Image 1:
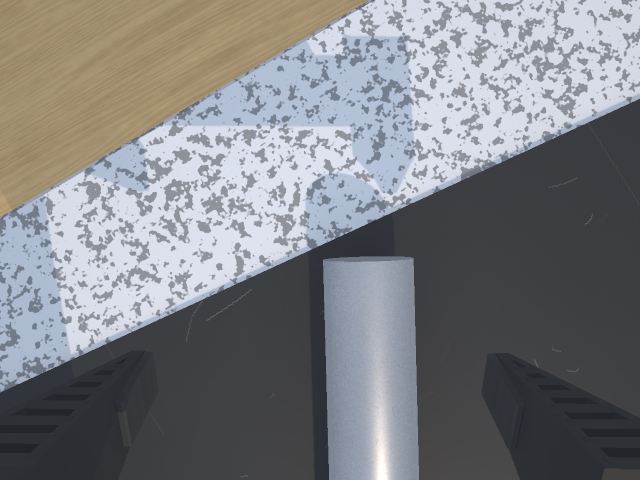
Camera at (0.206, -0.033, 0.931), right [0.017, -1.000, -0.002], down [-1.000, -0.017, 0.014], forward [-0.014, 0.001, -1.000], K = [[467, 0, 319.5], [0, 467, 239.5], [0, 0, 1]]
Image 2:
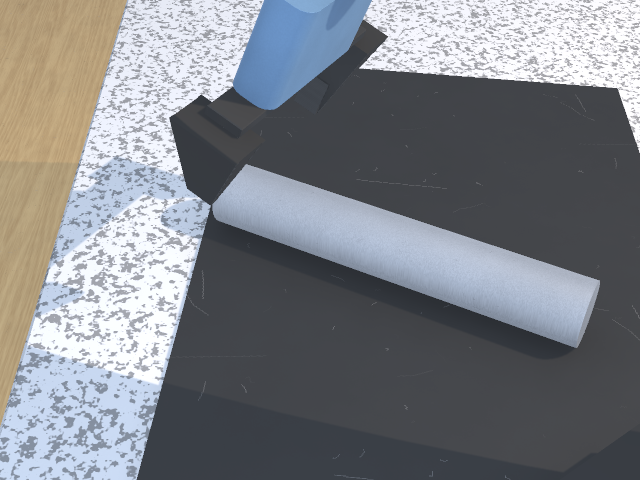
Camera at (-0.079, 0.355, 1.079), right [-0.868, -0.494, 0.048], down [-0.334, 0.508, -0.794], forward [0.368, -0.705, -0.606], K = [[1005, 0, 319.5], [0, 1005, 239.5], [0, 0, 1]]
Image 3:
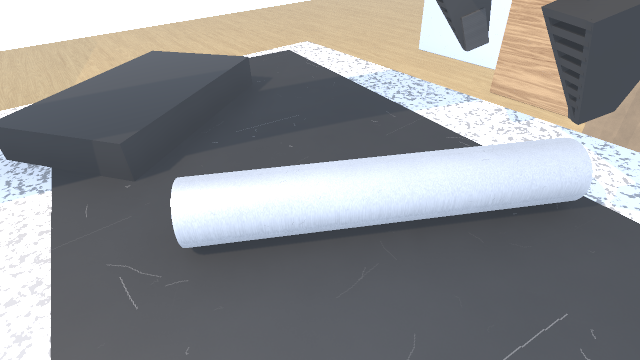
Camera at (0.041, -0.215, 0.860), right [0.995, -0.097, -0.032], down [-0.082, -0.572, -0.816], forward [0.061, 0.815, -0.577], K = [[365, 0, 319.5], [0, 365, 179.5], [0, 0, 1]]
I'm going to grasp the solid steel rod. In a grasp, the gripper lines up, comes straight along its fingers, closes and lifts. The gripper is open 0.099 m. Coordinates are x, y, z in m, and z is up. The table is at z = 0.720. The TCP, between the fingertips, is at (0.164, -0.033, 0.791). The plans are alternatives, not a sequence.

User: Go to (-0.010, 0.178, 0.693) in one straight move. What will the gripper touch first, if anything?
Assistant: The table

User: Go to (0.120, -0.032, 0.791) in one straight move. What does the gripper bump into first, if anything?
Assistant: Nothing
